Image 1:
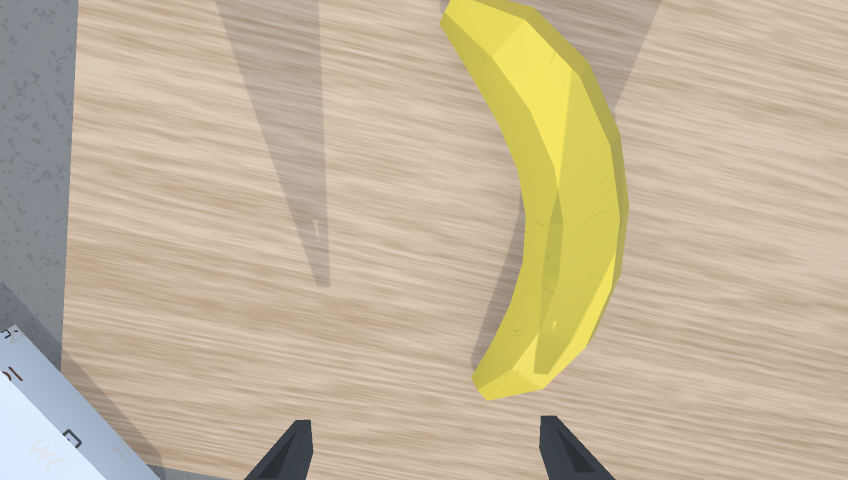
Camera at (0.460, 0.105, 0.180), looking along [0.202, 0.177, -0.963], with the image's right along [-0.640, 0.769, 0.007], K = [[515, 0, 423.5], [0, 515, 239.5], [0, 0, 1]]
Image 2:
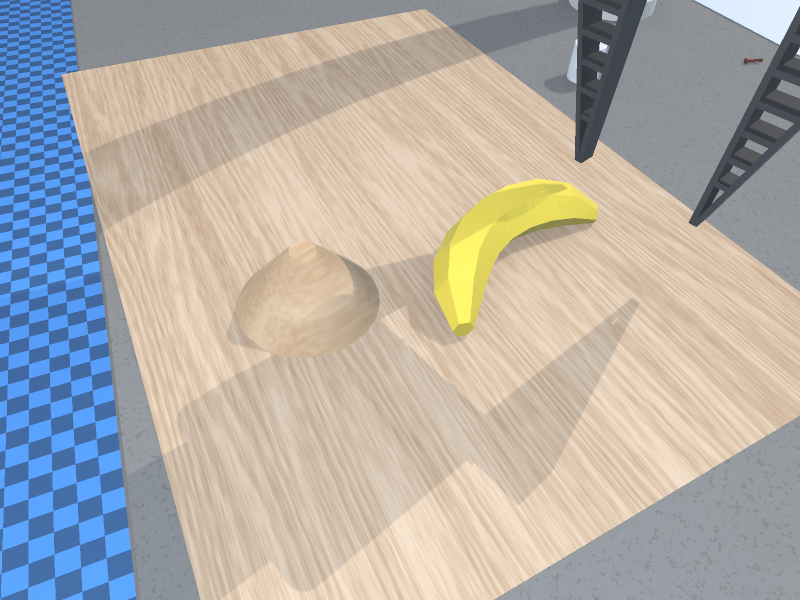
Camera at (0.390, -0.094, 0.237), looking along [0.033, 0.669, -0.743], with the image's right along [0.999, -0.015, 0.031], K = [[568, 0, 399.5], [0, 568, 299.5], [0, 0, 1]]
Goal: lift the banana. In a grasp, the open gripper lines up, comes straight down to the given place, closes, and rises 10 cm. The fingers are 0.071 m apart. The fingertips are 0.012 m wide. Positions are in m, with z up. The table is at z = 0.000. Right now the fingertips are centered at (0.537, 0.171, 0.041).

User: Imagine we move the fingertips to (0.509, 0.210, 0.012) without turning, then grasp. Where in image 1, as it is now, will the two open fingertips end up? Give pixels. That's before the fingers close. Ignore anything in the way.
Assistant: (460, 393) and (652, 389)

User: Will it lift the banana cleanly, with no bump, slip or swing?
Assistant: No
